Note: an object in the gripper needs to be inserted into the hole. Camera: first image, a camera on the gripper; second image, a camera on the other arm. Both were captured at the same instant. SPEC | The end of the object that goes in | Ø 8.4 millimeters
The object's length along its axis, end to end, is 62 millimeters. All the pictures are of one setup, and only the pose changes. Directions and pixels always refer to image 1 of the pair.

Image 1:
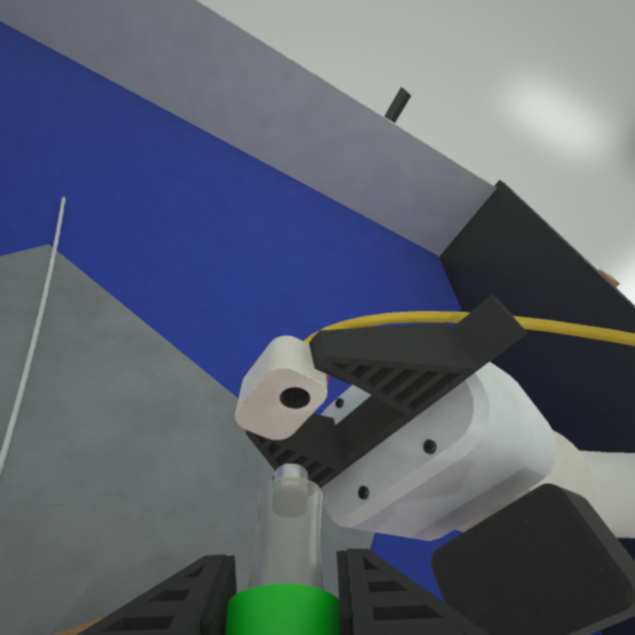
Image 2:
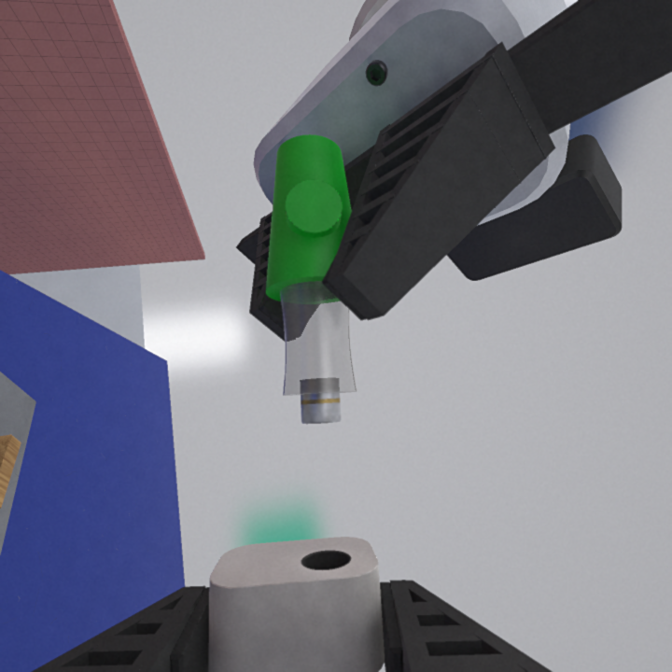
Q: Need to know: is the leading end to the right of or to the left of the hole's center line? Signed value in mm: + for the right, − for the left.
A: 0

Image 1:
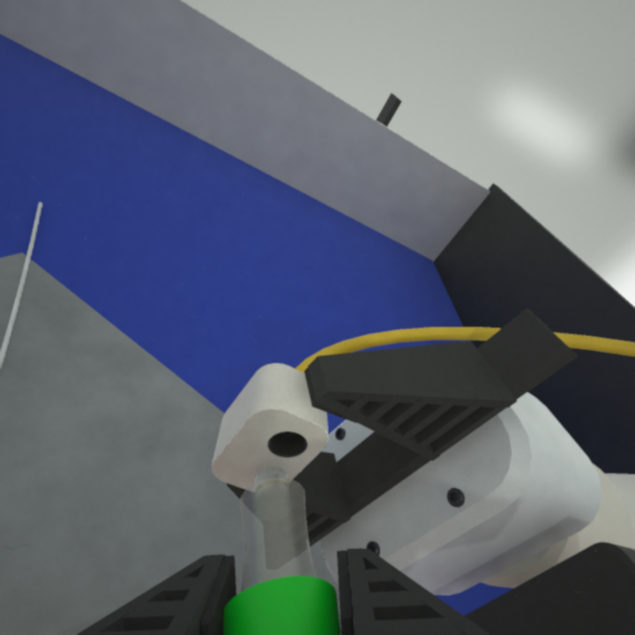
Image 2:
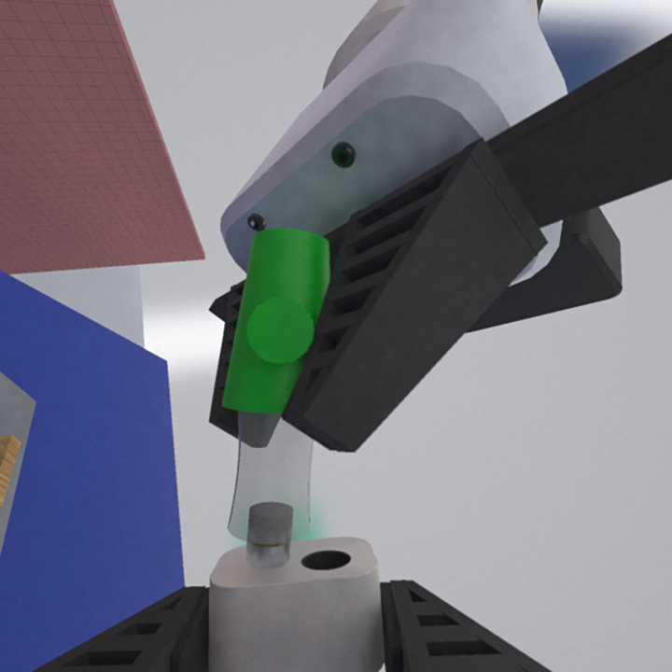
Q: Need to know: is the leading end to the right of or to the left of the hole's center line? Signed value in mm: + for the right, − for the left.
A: -4

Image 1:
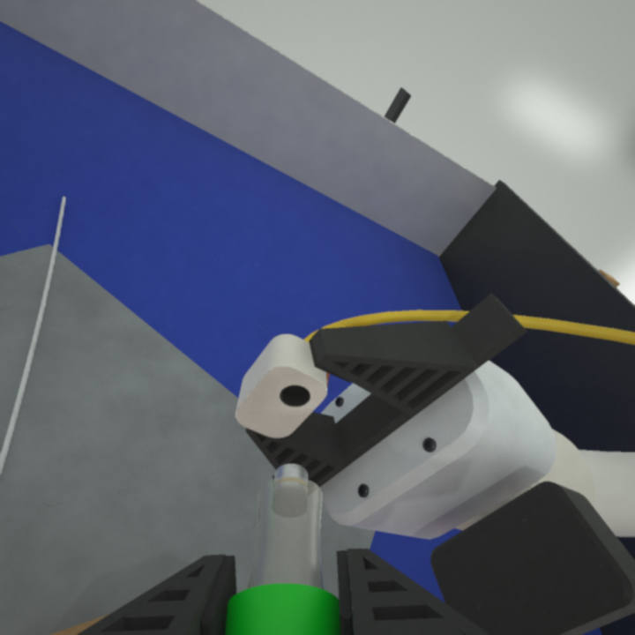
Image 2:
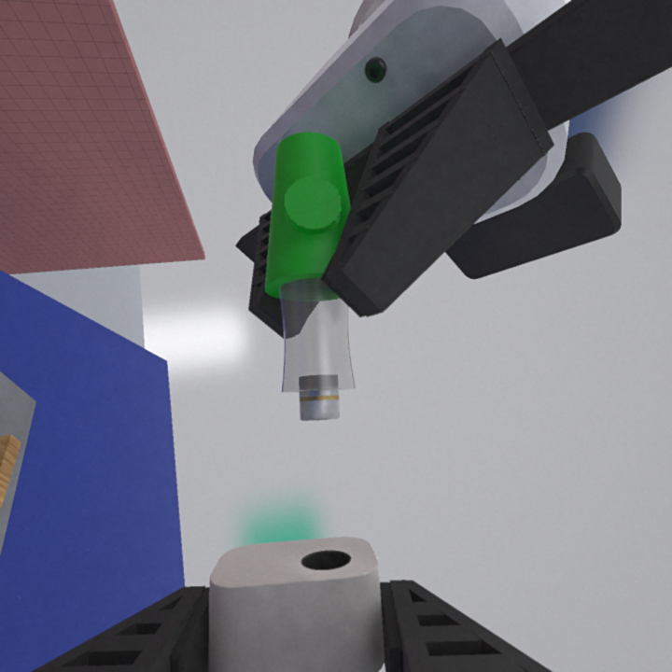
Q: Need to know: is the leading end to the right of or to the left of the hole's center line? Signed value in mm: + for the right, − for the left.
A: 0
